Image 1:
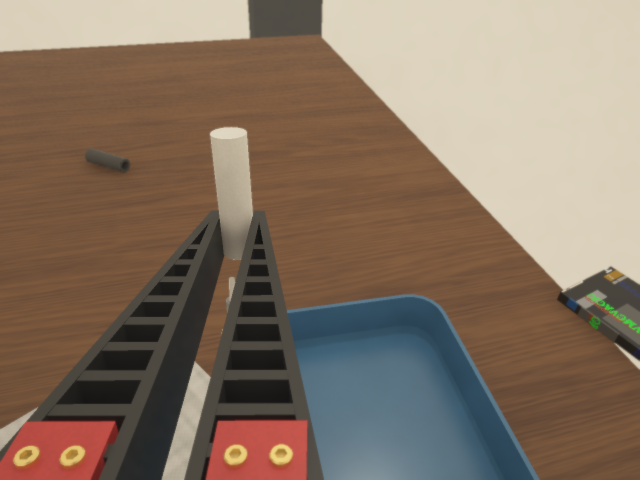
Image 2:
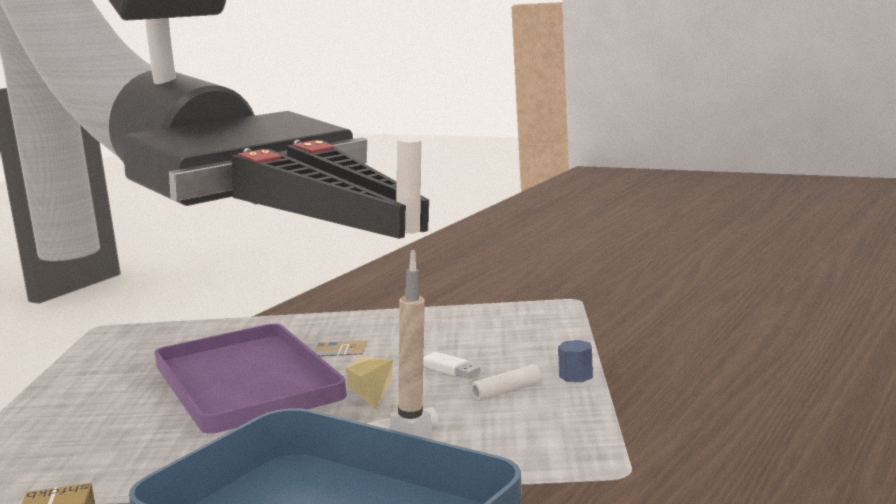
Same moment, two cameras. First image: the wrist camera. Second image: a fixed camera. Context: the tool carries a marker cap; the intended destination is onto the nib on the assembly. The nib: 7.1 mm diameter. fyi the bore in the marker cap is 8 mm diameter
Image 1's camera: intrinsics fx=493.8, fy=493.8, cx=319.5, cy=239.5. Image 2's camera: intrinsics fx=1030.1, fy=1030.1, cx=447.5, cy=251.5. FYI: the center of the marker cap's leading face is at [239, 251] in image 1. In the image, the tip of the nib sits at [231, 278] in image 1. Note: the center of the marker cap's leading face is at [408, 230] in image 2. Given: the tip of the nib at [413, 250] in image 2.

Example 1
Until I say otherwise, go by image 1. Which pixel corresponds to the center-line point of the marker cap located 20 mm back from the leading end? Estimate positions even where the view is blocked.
[235, 204]

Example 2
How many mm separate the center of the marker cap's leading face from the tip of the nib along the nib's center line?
11.9 mm

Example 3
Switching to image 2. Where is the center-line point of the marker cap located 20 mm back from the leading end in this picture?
[408, 191]

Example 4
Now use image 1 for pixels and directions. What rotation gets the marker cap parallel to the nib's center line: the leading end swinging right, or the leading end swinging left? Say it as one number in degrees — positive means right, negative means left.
0

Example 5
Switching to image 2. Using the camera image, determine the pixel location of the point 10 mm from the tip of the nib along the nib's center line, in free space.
[413, 231]

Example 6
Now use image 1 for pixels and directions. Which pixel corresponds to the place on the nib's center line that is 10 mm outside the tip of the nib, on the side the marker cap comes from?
[229, 256]

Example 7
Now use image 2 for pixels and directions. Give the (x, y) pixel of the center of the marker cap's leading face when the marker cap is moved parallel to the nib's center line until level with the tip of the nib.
[407, 252]

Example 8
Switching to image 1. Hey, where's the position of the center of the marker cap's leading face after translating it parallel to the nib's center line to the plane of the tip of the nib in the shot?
[242, 277]

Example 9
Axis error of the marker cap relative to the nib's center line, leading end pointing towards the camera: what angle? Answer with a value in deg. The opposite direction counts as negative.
0

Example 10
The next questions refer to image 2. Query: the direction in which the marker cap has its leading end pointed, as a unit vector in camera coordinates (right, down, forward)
[-0.03, 0.94, 0.33]

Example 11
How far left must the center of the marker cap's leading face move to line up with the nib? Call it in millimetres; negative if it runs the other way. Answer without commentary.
-2.7

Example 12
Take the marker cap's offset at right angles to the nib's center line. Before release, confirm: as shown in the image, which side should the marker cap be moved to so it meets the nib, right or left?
Right

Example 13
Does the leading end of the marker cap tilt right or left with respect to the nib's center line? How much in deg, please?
0 degrees

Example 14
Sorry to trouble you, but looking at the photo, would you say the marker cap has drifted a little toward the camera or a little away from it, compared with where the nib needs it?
toward

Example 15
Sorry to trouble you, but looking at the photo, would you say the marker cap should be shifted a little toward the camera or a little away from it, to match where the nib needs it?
away
